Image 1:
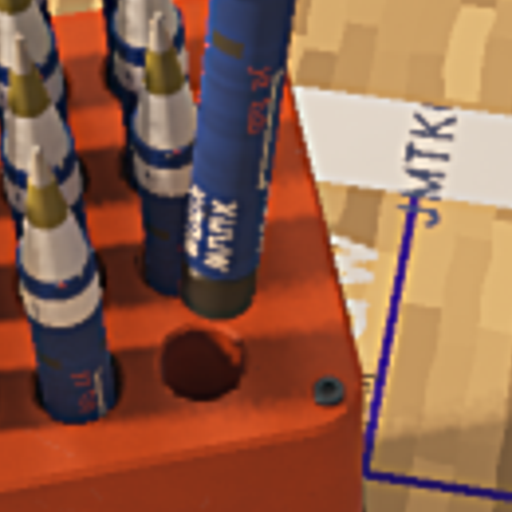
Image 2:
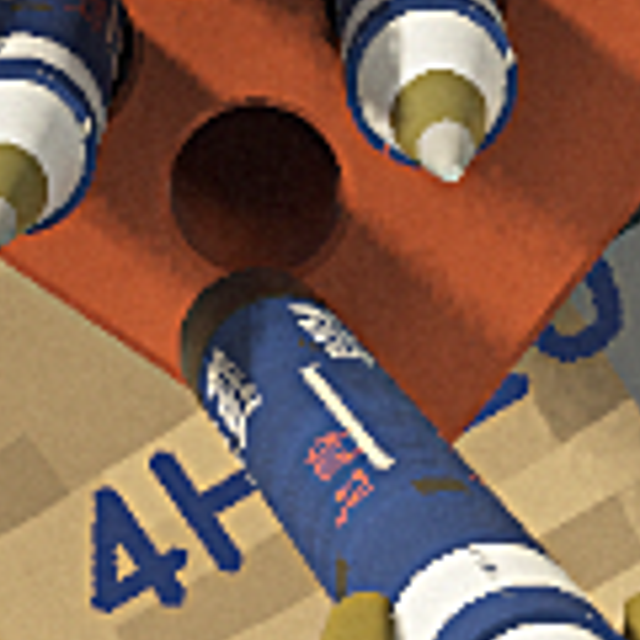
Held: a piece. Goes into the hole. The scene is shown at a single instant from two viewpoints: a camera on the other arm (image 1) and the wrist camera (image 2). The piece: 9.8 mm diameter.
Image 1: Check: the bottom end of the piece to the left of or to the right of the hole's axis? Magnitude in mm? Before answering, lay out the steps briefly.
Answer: Leading end at (216, 297), hole at (201, 361)
Gap along the axis ≈ 21.2 mm
Pushed straight in, it lands at (222, 380)
Its miss has a component of 19.3 px to the right
Scale that way ≈ 7.29 px/mm
Offset = 19.3 / 7.29 = 2.6 mm
So: 2.6 mm right
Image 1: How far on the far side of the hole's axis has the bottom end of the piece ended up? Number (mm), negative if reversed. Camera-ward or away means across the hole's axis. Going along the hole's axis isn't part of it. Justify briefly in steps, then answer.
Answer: Image 1: leading end at (216, 297), hole at (201, 361)
Image 2: leading end at (252, 340), hole at (256, 194)
Let g be the gap along the axis, d the offset away from image 1's camera, and s the offset to the right in image 1
s ≈ 2.7 mm
In image 1 it looks 8.1 mm out along the axis: 0.52 g + 0.86 d - 0.01 s = 8.1
In image 2 it looks 9.0 mm out along the axis: 0.23 g - 0.73 d + 0.64 s = 9.0
Solving: g = 21.1 mm, d = -3.3 mm
So: -3.3
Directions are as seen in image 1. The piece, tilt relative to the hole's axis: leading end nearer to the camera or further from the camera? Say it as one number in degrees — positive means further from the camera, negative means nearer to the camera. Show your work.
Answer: Leading end at (216, 297)
30 mm back along its center line: (236, 132)
If it were straight, that would be at (206, 161)
The difference has a component of 29.5 px further from the camera
At about 6.76 px/mm, that's 29.5 / 6.76 = 4.4 mm
Its tail end leans asin(4.4 / 30) = 8° that way, so its leading end points nearer to the camera
So: -8
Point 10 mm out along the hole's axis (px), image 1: (198, 323)
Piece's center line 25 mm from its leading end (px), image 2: (339, 452)
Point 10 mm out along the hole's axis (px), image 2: (256, 230)
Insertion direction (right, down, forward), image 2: [0.00, -0.38, 0.92]
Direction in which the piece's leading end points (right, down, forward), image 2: [-0.19, -0.35, 0.92]
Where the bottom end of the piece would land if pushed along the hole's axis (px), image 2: (253, 255)
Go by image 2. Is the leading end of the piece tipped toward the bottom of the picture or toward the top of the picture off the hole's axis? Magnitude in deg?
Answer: 1° down
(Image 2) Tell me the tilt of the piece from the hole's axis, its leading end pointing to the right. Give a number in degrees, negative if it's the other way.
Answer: -11
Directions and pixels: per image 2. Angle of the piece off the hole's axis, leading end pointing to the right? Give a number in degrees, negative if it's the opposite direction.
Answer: -11
